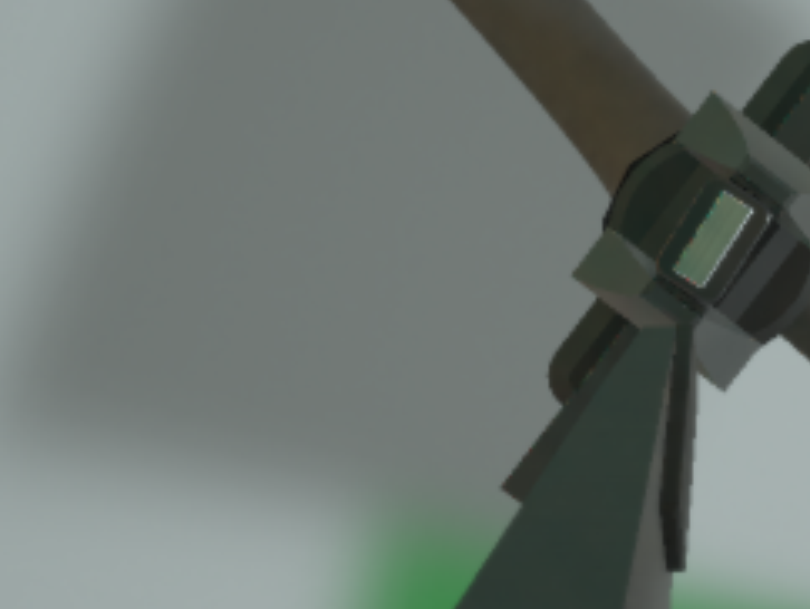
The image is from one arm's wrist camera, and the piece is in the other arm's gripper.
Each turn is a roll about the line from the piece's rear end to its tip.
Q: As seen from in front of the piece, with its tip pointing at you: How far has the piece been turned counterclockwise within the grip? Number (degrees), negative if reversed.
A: 5
